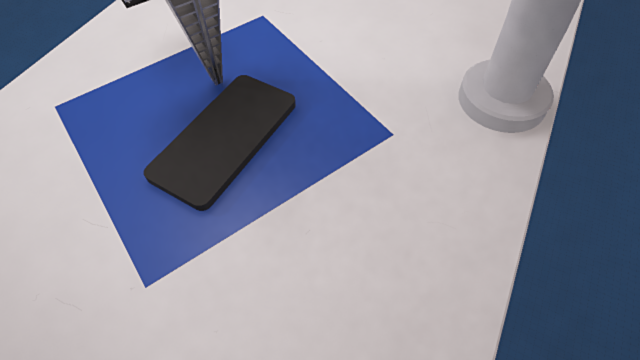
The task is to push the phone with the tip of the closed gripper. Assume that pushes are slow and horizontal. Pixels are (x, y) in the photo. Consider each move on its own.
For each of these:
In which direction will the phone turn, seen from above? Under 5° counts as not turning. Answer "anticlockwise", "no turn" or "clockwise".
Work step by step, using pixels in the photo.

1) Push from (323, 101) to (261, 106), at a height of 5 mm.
Center of mass: (224, 135)
Looking along the push, its line passes 37 mm right of the center of mass.
Pushing on the right turns it counterclockwise.
Answer: anticlockwise

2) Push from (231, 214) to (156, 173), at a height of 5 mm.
Center of mass: (224, 135)
Looking along the push, its line passes 68 mm left of the center of mass.
Pushing on the left turns it clockwise.
Answer: clockwise

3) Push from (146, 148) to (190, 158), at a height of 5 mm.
Center of mass: (224, 135)
Looking along the push, its line passes 34 mm right of the center of mass.
Pushing on the right turns it counterclockwise.
Answer: anticlockwise
